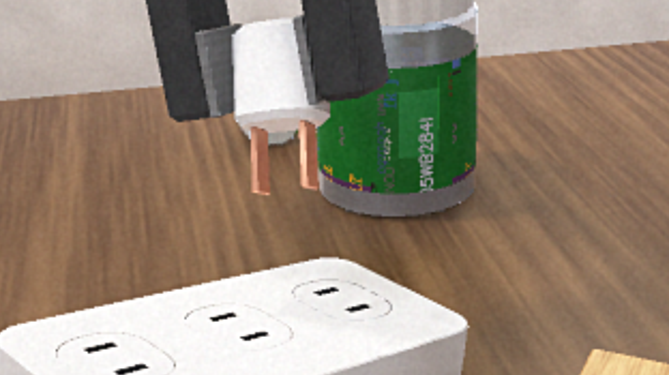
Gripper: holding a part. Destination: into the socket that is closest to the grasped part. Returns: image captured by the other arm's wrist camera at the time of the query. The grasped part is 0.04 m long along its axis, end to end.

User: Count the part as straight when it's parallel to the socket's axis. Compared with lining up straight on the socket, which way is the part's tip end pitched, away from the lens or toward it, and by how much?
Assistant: Toward the lens, 26°
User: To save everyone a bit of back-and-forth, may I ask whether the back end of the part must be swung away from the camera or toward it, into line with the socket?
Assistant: Toward
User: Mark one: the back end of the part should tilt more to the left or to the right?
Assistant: right
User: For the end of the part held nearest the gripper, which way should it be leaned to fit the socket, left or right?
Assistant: right
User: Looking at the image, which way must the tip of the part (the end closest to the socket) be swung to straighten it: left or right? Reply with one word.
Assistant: left
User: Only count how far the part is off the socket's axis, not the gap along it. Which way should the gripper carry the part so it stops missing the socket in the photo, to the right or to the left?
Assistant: It should carry it to the left.
